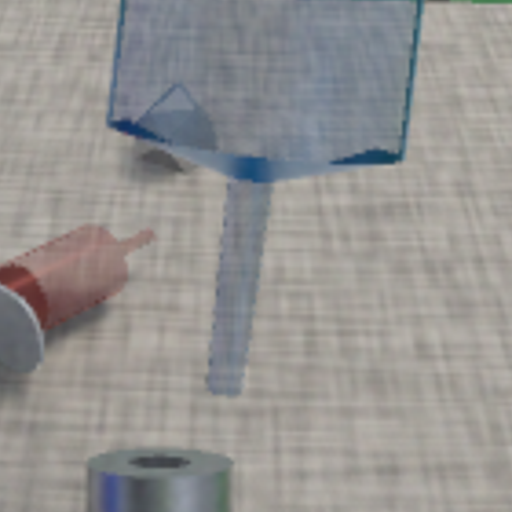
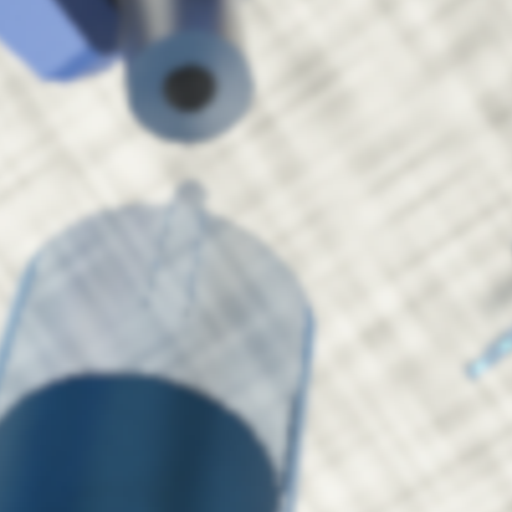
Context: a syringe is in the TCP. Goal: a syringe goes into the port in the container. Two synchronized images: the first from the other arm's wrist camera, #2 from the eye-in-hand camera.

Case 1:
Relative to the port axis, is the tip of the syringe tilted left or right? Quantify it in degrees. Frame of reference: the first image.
left, 7 degrees

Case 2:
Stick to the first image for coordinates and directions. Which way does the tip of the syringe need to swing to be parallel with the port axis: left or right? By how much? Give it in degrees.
right, 7 degrees

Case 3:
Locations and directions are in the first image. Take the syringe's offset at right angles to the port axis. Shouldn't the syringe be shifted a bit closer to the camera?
Yes

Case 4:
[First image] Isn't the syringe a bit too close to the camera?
No

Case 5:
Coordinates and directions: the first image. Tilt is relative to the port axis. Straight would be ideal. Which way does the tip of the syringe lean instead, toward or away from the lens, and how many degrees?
Away from the lens, 6°

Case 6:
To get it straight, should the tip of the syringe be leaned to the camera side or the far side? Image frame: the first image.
Lean it 6° to the camera side.
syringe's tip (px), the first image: (223,391)
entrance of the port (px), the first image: (159,462)
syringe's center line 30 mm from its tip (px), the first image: (270,17)
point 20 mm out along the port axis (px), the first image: (159,202)
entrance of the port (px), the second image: (189,88)
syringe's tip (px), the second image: (190,193)
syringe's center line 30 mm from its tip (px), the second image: (145,409)
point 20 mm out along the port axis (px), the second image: (204,217)
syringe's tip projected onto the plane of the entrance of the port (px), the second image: (187,164)
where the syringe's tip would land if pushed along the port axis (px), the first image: (223,448)

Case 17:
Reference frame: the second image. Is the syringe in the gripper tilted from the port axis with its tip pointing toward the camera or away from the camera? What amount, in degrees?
away, 1 degree

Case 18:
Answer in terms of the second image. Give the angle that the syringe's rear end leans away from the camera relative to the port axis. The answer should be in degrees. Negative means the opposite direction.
-1
